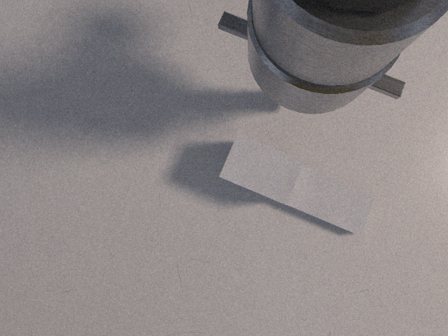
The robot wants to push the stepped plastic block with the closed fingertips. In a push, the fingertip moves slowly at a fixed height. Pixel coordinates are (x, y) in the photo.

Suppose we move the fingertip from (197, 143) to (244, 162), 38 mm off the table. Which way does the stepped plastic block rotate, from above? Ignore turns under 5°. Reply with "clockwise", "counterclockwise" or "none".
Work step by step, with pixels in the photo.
In the photo, it goes mostly right.
The center of mass is at (280, 178).
The push's line passes through the center of mass.
Pushing right, through the center of mass, slides it with almost no turn.
Answer: none
